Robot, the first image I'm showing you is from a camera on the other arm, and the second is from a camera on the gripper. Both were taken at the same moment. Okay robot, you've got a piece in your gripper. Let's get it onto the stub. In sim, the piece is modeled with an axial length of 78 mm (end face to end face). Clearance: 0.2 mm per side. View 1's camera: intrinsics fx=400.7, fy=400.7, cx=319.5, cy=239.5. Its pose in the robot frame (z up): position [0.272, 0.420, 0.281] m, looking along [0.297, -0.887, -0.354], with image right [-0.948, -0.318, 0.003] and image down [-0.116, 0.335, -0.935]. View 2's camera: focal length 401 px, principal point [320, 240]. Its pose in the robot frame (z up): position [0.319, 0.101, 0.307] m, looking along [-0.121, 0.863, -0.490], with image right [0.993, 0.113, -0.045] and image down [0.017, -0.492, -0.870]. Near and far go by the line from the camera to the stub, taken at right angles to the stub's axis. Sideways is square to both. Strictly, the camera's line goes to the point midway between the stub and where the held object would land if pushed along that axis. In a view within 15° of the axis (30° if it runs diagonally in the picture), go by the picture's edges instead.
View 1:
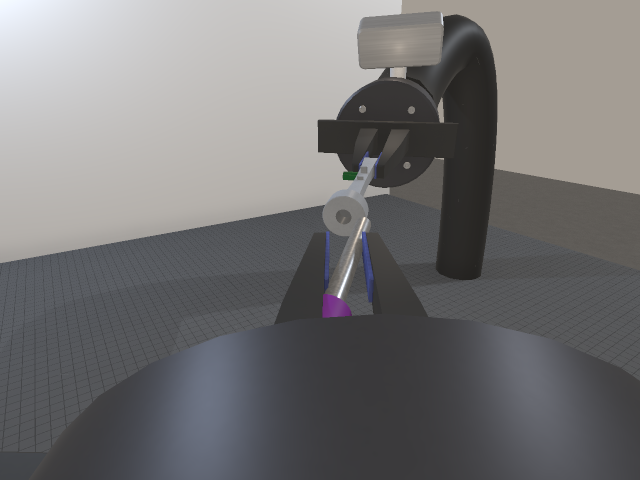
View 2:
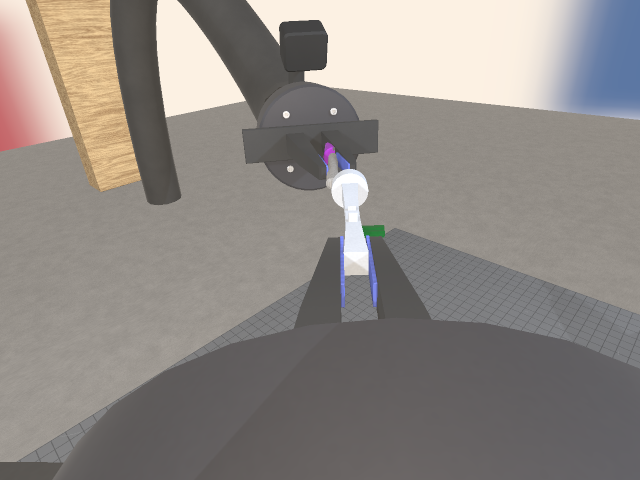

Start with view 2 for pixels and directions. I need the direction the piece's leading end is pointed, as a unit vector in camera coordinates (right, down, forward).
[0.04, -0.42, 0.91]
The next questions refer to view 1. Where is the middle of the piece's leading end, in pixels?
[343, 216]
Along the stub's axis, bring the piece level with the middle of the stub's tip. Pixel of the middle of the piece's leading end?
[341, 220]
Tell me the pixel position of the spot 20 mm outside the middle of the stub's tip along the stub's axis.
[371, 204]
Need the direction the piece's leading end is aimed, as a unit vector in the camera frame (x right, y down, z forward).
[-0.24, 0.42, -0.87]
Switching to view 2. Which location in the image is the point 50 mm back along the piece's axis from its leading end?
[353, 227]
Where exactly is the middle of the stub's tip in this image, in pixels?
[331, 184]
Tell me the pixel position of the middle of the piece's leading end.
[349, 186]
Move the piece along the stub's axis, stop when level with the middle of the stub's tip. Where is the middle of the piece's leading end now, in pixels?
[349, 183]
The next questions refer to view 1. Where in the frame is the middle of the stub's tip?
[363, 223]
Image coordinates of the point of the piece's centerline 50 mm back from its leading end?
[363, 179]
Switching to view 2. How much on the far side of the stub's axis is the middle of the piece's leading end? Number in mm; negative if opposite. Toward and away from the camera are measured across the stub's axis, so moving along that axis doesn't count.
-0.2
